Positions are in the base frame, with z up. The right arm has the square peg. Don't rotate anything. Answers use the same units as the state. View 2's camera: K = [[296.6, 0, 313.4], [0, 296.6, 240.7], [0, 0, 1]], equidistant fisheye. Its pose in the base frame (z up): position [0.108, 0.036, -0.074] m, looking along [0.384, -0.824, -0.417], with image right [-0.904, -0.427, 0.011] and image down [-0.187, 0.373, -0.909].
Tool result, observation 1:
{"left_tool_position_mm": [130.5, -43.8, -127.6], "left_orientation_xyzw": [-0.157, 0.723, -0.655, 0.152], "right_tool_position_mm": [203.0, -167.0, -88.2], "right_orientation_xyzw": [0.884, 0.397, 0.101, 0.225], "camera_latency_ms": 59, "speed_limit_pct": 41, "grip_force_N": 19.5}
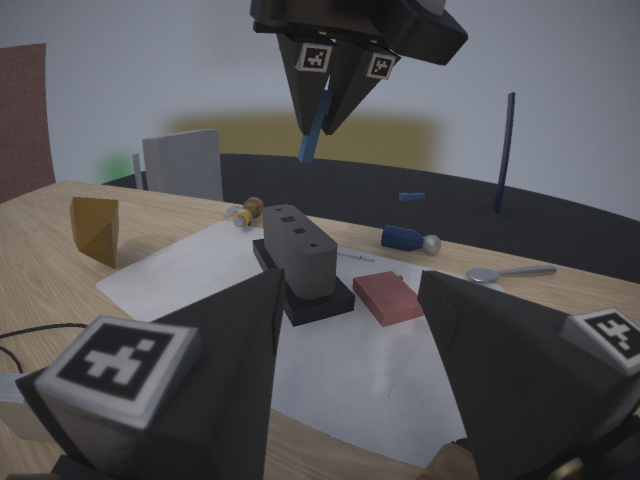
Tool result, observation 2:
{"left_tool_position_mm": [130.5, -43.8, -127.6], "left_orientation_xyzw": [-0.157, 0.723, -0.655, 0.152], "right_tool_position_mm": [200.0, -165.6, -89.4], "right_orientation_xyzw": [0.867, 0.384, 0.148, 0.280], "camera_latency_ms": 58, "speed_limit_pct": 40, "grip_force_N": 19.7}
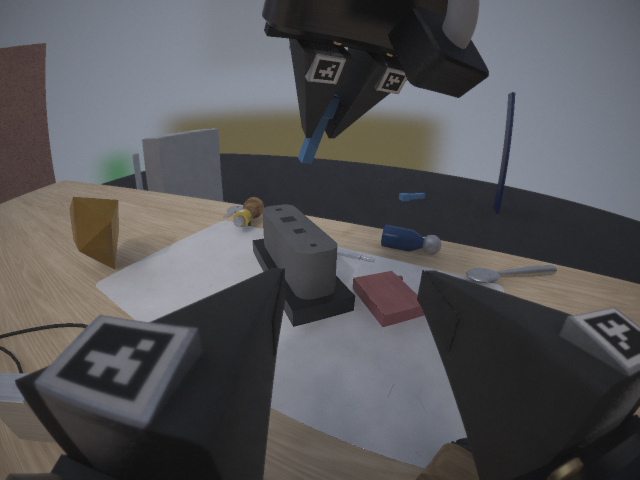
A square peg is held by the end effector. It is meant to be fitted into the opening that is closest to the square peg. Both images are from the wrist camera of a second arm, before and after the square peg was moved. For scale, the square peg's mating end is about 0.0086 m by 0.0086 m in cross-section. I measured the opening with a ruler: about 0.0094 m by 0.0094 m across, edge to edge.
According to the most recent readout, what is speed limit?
40%
